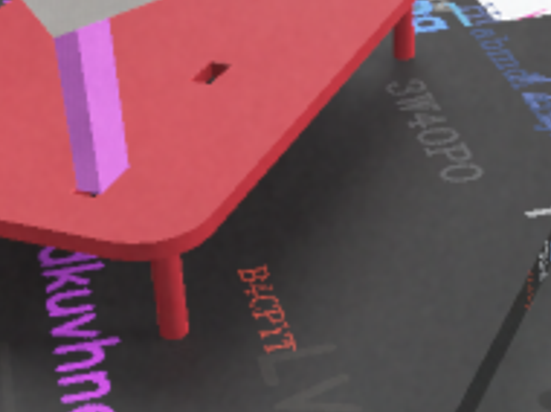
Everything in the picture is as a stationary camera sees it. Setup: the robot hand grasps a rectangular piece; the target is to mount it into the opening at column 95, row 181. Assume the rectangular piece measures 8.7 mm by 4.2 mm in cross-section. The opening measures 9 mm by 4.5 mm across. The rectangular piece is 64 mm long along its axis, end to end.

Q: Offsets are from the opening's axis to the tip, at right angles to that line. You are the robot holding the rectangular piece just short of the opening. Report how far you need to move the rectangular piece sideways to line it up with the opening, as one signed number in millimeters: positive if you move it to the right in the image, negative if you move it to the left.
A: -1 mm
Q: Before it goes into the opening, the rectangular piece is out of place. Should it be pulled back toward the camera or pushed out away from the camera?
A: Pushed out
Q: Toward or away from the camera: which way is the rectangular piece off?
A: Toward the camera
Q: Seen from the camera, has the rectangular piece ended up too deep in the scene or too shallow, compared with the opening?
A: Too shallow
